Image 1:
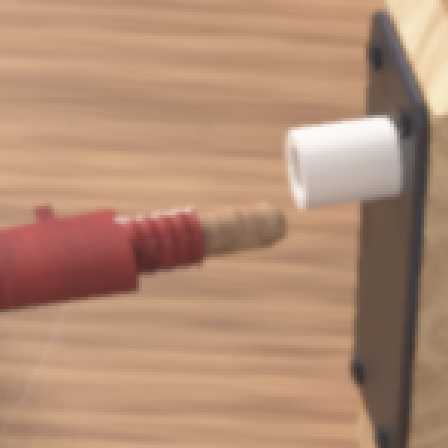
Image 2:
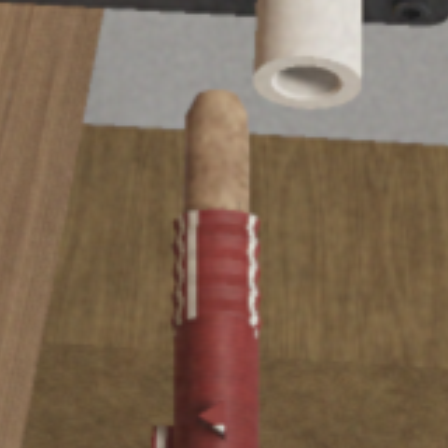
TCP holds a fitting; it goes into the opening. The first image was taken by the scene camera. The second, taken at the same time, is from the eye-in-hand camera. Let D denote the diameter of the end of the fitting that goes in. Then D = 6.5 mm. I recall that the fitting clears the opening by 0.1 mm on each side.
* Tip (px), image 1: [281, 222]
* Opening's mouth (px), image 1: [295, 170]
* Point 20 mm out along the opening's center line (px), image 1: [157, 190]
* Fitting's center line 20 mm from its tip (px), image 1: [147, 245]
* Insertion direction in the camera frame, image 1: [0.97, -0.15, 0.22]
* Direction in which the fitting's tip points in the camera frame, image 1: [0.94, -0.16, 0.32]
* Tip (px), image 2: [216, 97]
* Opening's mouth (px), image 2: [307, 83]
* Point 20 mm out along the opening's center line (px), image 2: [302, 273]
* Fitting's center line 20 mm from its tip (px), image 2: [216, 297]
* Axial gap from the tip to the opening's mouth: 2 mm
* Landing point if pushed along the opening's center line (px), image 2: [218, 80]
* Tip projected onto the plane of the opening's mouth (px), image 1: [294, 220]
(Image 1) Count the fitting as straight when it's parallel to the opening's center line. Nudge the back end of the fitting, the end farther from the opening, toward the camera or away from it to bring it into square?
Away from it
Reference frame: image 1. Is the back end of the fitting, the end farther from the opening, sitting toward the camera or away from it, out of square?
Toward the camera
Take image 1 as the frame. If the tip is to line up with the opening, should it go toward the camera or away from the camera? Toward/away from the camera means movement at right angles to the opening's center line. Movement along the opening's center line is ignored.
Toward
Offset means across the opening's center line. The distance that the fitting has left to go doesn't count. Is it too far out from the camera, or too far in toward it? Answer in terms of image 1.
Too far out from the camera, 6 mm.
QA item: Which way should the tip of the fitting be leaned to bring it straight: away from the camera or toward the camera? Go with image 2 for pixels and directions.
The tip should be leaned 5° away from the camera.
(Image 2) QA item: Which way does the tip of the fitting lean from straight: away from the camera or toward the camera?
The tip leans 5° toward the camera.
